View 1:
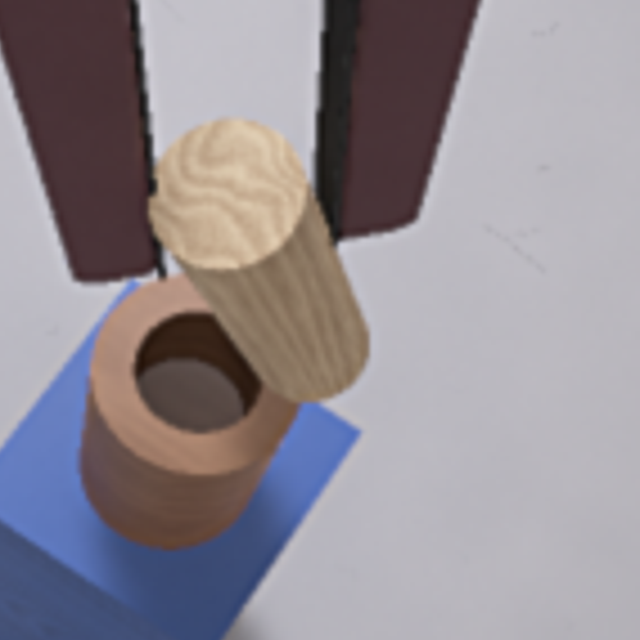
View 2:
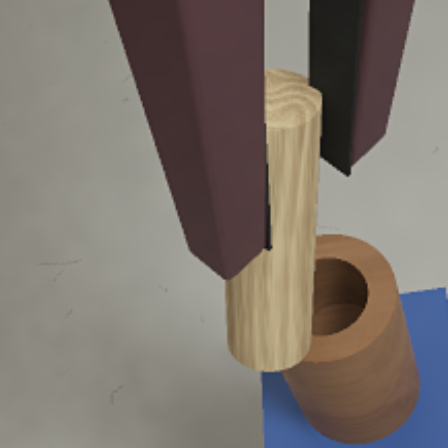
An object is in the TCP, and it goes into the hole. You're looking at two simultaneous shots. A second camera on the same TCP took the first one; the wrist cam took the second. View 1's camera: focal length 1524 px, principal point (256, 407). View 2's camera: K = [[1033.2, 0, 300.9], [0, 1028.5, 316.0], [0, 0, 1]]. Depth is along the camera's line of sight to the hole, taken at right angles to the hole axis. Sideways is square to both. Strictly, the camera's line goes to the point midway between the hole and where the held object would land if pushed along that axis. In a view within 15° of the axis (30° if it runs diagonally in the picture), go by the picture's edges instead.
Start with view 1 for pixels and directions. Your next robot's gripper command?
Tilt the object's back end 16° to the right and 11° away from the viewer, pivoting on its leading end. Move the object 9.0 mm to the left and 5.8 mm toward the viewer. Then guide it straight in.
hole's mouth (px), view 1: (199, 371)
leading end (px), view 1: (310, 345)
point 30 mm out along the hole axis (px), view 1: (240, 246)
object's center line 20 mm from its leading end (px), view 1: (274, 280)
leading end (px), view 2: (269, 339)
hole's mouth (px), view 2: (324, 296)
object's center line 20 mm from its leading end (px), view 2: (269, 233)
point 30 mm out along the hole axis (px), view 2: (278, 175)
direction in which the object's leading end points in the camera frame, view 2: [-0.02, 0.68, 0.73]
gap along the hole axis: 3.3 mm
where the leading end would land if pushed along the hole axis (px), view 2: (274, 349)
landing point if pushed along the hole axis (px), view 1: (304, 356)
